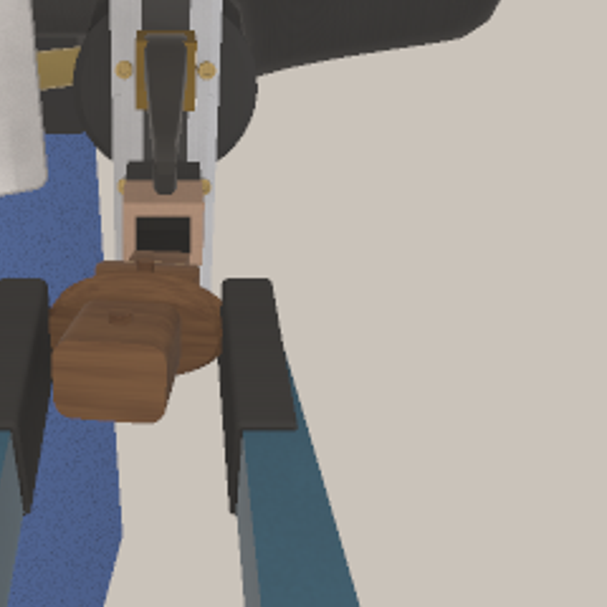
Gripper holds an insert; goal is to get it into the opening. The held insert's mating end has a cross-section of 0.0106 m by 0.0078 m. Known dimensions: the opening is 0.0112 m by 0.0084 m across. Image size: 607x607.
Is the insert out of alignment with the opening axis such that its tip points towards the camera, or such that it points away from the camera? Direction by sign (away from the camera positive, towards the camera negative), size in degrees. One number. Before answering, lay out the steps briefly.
Tip at [162, 270]
50 mm back along its center line: [110, 378]
If it were straight, that would be at [160, 432]
The difference has a component of 48.8 px towards the camera
At about 6.0 px/mm, that's 48.8 / 6.0 = 8.1 mm
Its rear end leans asin(8.1 / 50) = 9° that way, so its tip points away from the camera
=> 9

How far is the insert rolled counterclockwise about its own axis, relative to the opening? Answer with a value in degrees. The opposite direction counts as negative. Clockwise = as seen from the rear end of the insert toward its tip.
1

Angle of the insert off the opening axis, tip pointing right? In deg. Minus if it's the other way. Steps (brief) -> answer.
Tip at [162, 270]
50 mm back along its center line: [110, 378]
If it were straight, that would be at [160, 432]
The difference has a component of 49.7 px left
At about 7.32 px/mm, that's 49.7 / 7.32 = 6.8 mm
Its rear end leans asin(6.8 / 50) = 8° that way, so its tip points right
=> 8

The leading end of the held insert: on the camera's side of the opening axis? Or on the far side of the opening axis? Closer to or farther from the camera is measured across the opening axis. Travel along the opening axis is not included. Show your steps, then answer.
Tip at [162, 270], opening at [162, 235]
Gap along the axis ≈ 8.3 mm
Pushed straight in, it lands at [162, 251]
Its miss has a component of 16.3 px away from the camera
Scale that way ≈ 4.48 px/mm
Offset = 16.3 / 4.48 = 3.6 mm
=> Far side

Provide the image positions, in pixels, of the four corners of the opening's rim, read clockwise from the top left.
[135, 215], [191, 216], [190, 254], [135, 254]

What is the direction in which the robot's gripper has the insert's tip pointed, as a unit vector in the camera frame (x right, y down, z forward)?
[0.13, -0.28, 0.95]

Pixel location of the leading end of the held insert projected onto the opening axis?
[162, 253]
